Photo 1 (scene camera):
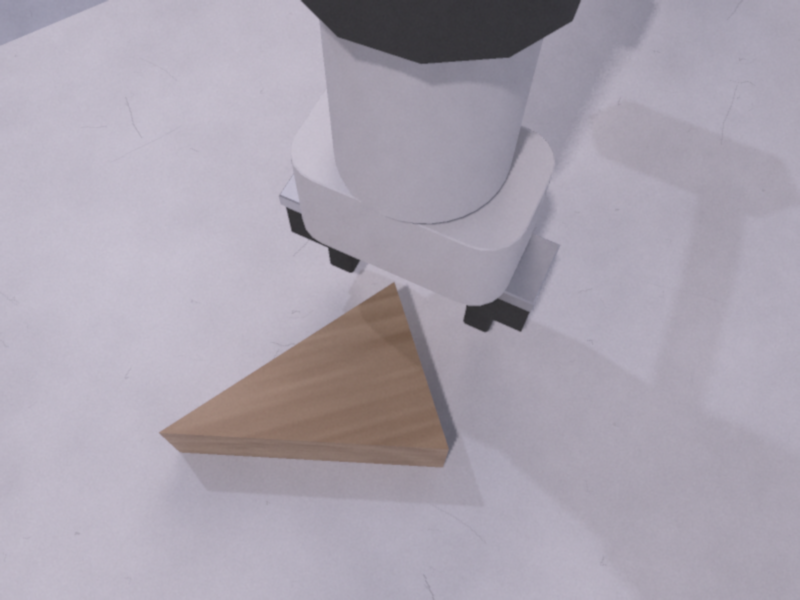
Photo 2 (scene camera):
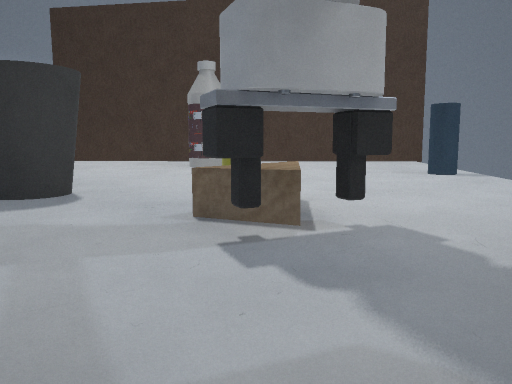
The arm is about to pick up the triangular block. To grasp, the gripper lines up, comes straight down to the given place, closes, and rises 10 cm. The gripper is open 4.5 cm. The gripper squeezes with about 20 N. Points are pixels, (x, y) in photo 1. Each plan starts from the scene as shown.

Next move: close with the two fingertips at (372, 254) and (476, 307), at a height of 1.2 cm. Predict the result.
The fingers miss it, and close on air.

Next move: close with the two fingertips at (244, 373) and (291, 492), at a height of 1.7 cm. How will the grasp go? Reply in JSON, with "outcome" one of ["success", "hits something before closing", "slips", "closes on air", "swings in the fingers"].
{"outcome": "success"}

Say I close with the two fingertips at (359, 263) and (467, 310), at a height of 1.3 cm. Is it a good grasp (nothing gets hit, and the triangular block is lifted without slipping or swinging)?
No.

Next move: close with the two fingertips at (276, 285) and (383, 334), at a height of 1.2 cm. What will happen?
A finger hits the triangular block on the way in.

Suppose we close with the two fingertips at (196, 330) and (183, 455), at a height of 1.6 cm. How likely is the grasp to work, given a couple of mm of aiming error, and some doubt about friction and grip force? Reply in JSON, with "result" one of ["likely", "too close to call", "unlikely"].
{"result": "likely"}

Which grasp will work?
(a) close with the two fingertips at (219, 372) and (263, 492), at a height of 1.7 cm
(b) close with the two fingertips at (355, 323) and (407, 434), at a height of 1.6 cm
(a)
